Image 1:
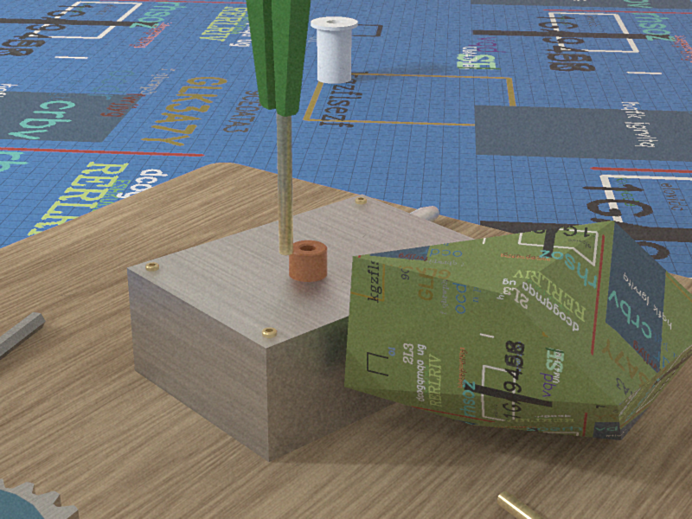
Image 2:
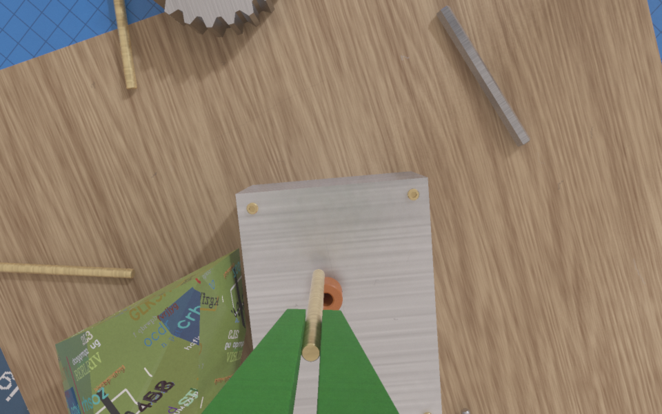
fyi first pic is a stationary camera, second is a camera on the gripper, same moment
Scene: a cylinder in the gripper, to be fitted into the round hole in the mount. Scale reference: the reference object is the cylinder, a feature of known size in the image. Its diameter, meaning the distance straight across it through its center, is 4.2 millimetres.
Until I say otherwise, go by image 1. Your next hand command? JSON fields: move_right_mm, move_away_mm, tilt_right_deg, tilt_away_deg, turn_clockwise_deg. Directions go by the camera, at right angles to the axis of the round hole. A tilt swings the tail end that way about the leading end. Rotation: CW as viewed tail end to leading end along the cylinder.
{"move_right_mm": 6.3, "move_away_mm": 7.3, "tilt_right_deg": 0, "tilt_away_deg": 0, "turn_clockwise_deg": 0}
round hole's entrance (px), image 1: (307, 247)
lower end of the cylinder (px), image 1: (286, 252)
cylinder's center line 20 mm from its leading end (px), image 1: (285, 187)
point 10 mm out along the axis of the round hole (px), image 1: (307, 215)
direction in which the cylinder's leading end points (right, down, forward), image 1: [-0.01, 0.91, 0.40]
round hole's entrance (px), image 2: (326, 300)
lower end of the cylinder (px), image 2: (318, 274)
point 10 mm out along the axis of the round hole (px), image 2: (325, 310)
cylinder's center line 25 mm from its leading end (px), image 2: (316, 299)
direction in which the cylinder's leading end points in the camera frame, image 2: [0.00, -0.14, 0.99]
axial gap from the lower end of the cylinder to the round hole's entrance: 1.4 mm
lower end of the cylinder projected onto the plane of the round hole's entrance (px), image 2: (318, 273)
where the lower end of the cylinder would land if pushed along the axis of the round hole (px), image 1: (286, 257)
